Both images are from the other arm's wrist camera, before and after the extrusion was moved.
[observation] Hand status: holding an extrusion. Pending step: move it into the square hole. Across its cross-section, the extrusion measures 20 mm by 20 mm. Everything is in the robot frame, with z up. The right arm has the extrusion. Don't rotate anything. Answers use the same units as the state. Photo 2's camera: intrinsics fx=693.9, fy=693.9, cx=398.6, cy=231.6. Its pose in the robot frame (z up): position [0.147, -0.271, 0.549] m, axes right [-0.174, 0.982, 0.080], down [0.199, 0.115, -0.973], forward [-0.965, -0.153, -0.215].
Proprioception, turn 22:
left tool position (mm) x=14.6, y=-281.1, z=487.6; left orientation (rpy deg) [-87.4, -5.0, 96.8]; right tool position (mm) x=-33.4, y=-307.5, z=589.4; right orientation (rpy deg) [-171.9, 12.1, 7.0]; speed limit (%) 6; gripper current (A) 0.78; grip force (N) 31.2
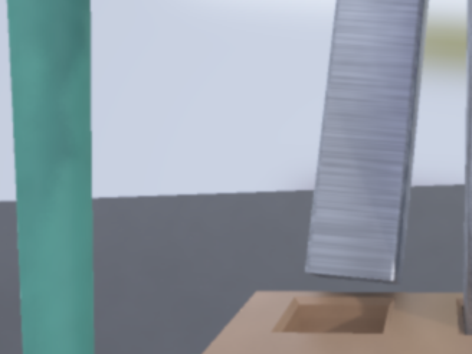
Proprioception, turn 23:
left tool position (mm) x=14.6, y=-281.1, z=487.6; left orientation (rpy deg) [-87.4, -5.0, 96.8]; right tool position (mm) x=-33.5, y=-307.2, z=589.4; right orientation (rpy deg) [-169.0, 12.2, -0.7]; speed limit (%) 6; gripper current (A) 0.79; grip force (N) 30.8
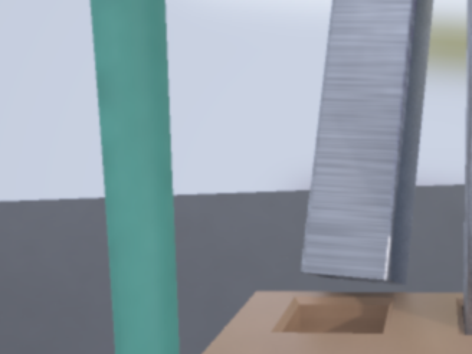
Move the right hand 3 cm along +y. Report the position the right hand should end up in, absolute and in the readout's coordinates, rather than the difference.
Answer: x=-33.5, y=-277.2, z=589.4
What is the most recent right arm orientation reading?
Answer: [-169.0, 12.2, -0.7]
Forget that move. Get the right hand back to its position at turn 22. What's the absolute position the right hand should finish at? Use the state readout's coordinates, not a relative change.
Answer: x=-33.4, y=-307.5, z=589.4
